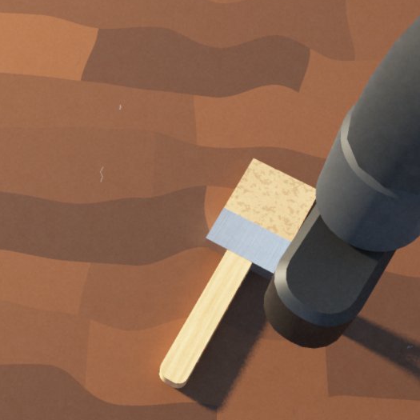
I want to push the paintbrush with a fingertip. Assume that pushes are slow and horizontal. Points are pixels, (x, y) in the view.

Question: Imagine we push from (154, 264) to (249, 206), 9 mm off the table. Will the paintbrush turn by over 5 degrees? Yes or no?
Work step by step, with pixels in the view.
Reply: In the view, it goes mostly right.
The center of mass is at (242, 253).
The push's line passes above the center of mass.
Pushing right, above the center of mass, turns it clockwise.
Answer: Yes
